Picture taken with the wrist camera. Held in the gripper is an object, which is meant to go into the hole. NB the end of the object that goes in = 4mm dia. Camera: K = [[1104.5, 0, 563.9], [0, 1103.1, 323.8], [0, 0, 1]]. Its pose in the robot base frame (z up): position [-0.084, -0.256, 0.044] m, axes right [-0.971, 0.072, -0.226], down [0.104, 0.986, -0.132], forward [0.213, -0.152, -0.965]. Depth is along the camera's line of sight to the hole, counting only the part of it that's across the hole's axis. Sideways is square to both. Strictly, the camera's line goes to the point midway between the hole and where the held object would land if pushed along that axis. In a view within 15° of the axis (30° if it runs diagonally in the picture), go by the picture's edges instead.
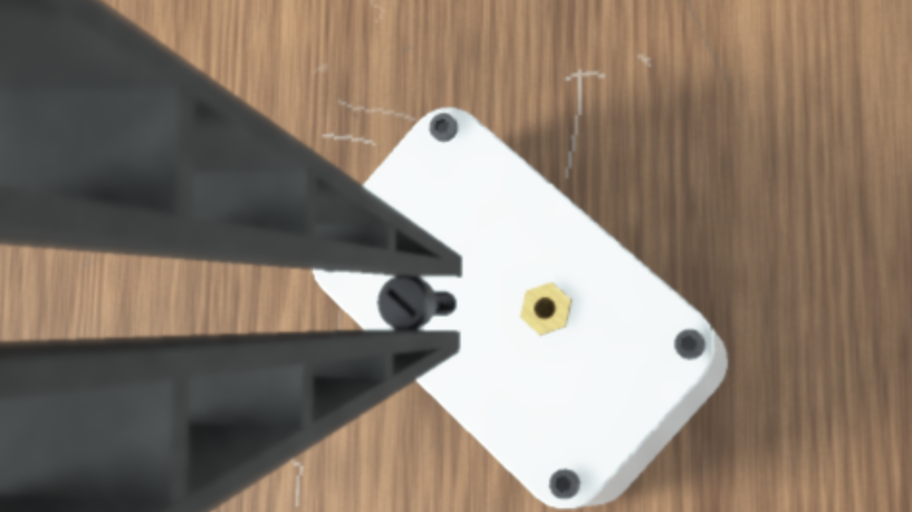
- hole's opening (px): (544, 308)
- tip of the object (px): (445, 303)
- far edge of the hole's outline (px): (535, 303)
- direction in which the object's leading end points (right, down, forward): [0.21, -0.01, 0.98]
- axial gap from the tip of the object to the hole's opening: 37.5 mm
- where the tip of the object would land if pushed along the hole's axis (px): (511, 333)

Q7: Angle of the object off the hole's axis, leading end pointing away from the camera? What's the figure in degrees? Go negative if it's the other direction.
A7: 5

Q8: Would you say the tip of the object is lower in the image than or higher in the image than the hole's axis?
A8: lower

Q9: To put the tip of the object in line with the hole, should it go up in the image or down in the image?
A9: up

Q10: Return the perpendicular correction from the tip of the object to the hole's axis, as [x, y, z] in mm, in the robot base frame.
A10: [-6.7, -4.1, 0.0]

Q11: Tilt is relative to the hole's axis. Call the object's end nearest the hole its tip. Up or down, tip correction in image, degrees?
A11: Down 7°

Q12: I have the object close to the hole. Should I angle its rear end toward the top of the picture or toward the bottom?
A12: Top

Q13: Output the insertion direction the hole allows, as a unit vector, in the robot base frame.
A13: [0.00, 0.00, -1.00]

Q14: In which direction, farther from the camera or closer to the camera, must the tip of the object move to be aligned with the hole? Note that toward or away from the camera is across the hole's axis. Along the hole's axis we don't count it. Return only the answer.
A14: closer

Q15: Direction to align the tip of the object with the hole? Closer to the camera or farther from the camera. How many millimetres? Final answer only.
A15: closer, 3.4 mm

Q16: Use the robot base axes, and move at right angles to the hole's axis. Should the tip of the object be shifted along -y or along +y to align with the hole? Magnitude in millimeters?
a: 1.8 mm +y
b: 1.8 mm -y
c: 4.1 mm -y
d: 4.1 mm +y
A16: c

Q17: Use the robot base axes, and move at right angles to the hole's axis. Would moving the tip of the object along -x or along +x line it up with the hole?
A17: -x
